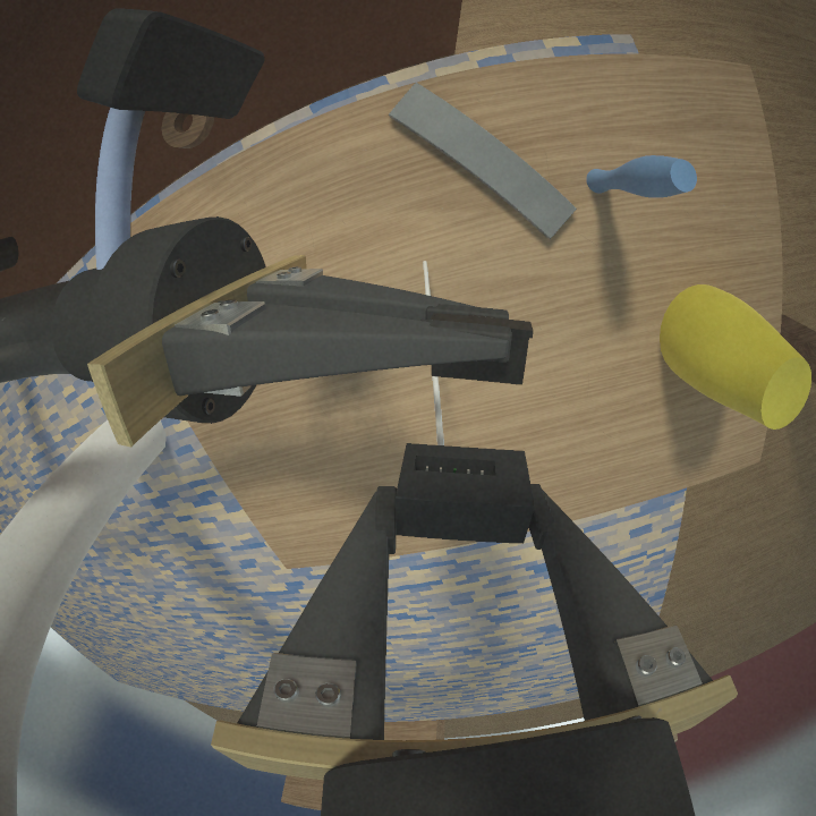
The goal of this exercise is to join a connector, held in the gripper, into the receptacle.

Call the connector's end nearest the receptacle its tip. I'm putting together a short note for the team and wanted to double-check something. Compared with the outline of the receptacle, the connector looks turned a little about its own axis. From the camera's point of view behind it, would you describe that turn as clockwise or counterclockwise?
Clockwise

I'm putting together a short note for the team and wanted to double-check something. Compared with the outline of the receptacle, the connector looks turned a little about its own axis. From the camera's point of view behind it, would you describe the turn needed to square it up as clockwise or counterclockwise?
Counterclockwise

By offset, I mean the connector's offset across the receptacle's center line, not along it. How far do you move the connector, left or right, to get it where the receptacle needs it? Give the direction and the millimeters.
3.8 mm left

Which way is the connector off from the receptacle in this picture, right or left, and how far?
Right, 3.8 mm

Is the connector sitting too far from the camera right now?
Yes

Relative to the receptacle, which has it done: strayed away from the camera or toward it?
away

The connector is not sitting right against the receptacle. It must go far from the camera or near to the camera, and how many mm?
Near to the camera, by 3.5 mm.
